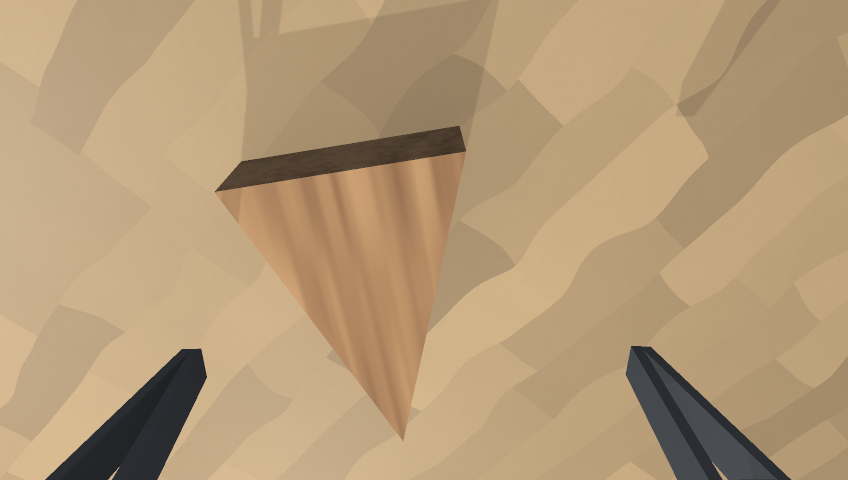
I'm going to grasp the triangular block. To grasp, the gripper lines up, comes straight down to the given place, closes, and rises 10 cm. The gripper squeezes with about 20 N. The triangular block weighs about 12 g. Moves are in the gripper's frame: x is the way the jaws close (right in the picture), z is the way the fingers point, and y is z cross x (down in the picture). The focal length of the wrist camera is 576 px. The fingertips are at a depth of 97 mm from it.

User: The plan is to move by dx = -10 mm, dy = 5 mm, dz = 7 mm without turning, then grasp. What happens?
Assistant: A finger catches its edge, and pushes it aside.

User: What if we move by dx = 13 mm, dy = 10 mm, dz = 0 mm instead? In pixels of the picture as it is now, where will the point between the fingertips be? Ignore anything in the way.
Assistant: (493, 408)

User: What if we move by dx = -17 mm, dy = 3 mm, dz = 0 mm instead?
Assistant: (317, 375)

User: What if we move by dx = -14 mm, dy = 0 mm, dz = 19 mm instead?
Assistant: (343, 303)
